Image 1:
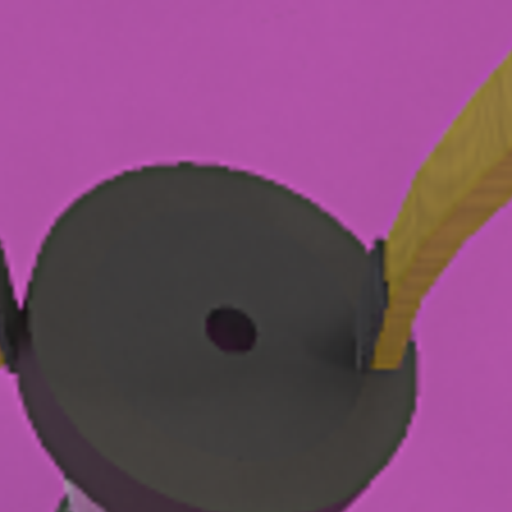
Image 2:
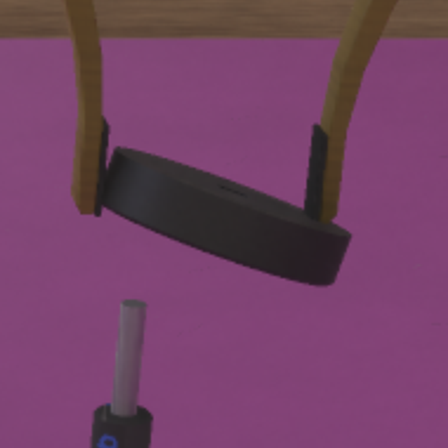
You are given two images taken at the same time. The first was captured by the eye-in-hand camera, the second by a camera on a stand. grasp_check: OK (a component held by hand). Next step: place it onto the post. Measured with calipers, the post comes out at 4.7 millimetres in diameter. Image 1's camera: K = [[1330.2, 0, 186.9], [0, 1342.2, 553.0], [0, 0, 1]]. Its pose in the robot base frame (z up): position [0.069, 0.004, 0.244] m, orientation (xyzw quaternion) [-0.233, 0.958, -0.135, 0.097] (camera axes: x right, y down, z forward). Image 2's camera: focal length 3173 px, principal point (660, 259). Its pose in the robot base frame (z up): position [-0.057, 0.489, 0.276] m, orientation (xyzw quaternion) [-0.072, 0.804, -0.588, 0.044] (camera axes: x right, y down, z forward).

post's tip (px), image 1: (79, 467)
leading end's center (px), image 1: (204, 376)
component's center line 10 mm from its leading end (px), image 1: (230, 331)
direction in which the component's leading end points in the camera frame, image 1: [-0.29, 0.40, 0.87]
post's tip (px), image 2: (133, 303)
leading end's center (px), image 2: (214, 243)
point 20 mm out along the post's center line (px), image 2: (144, 198)
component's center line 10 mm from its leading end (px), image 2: (233, 192)
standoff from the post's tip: 9.5 mm
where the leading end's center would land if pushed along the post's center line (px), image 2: (209, 292)
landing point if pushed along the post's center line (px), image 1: (203, 408)

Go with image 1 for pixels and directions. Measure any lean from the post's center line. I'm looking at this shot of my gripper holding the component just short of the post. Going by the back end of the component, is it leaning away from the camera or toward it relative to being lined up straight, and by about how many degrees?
Away from the camera, 6°

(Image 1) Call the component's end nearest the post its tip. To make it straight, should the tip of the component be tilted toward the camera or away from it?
The tip should be tilted 6° away from the camera.

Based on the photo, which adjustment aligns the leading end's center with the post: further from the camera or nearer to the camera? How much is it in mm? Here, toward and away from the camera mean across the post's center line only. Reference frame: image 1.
nearer, 6.5 mm

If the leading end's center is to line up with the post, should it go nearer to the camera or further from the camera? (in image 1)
nearer

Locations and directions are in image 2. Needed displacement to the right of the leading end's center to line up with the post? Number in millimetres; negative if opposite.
-13.4

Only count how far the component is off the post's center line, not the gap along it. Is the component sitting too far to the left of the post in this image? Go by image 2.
No
